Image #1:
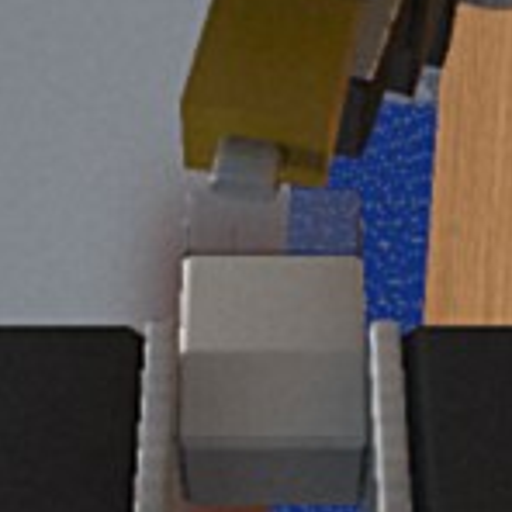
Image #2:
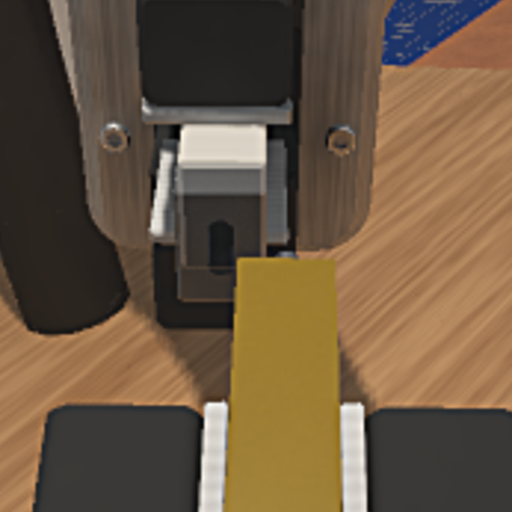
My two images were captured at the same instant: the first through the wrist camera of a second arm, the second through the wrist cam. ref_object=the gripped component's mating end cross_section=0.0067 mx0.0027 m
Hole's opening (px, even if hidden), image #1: [273, 226]
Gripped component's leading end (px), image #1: [242, 191]
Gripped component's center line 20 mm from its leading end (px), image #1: [282, 40]
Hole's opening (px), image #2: [220, 248]
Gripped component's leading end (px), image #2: [286, 274]
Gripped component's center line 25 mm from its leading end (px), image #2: [283, 466]
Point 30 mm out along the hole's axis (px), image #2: [212, 418]
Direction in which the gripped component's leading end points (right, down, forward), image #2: [0.02, -0.78, 0.62]
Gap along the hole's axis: 10.0 mm
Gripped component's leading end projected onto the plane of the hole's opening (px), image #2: [284, 226]
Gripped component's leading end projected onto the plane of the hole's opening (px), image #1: [241, 277]
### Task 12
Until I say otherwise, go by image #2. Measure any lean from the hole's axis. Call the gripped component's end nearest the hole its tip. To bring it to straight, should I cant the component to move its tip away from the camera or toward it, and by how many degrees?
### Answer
Tip away from the camera, 11°
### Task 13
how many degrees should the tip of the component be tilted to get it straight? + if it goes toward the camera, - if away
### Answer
-11°
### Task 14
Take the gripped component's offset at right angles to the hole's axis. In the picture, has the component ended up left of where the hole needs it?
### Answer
No
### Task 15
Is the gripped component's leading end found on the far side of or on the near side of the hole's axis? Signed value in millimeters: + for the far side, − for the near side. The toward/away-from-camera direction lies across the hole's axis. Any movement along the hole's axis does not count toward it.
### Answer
-2.9
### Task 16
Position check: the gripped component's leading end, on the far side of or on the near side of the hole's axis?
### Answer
Near side
